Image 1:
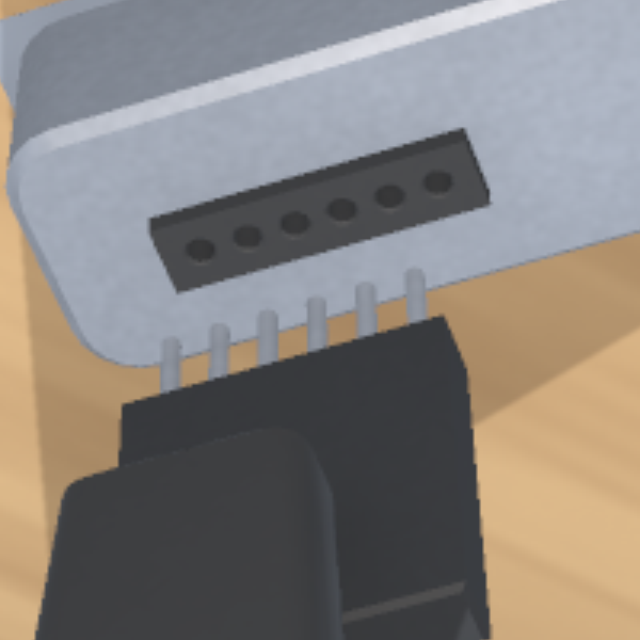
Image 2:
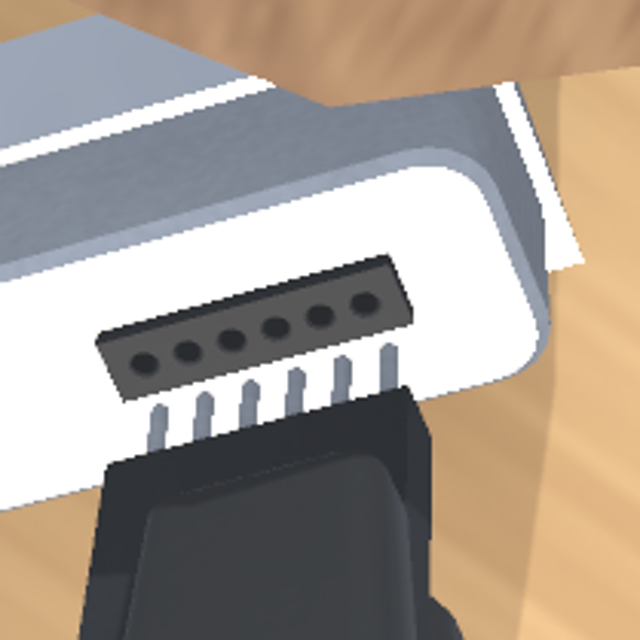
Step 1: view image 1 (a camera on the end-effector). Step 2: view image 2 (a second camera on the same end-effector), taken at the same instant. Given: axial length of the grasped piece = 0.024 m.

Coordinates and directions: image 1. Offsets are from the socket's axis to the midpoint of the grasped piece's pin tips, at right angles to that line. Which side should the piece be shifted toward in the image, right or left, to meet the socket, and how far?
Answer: Right, 1.4 mm
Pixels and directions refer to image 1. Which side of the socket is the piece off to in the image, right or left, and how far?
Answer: Left, 1.4 mm
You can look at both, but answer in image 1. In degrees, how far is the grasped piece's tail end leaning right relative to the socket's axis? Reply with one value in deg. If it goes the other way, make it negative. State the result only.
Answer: 1
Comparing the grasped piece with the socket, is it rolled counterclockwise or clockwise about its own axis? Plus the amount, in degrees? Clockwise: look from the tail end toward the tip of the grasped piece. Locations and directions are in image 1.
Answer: 0°
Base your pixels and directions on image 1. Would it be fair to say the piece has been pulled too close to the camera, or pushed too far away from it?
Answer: pushed
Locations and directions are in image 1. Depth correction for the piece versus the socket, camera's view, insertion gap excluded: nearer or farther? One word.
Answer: nearer
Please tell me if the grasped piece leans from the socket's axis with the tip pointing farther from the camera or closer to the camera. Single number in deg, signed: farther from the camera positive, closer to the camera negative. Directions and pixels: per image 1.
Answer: -1
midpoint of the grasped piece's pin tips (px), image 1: (292, 310)
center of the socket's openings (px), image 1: (318, 218)
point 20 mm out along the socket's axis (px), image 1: (322, 481)
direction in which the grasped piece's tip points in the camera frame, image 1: [0.03, -0.51, 0.86]
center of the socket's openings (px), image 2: (253, 335)
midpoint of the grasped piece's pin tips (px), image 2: (273, 380)
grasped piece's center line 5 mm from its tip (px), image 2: (268, 440)
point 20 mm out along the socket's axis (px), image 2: (233, 582)
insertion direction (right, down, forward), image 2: [0.06, -0.48, 0.87]
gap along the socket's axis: 5.8 mm
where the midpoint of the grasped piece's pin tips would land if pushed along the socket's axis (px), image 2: (278, 315)
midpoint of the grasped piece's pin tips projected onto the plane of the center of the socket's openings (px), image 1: (291, 240)
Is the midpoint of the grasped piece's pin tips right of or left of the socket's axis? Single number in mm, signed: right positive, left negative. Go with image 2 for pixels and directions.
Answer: 1.2
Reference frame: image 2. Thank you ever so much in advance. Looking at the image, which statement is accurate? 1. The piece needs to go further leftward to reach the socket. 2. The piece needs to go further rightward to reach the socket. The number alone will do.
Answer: 1
